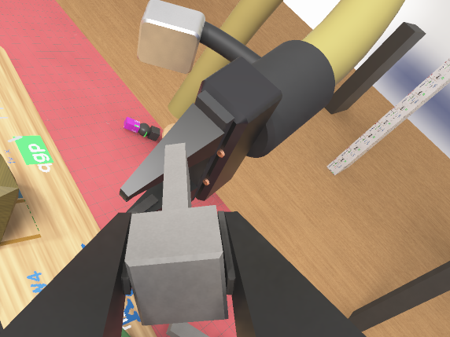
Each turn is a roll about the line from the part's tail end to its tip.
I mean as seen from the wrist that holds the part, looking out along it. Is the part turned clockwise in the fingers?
no
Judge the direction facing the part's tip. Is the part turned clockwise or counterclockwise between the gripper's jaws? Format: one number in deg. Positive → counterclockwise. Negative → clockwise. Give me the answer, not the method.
-7
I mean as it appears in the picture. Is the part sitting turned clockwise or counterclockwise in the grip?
counterclockwise
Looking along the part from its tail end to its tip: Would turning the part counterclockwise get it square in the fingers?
no
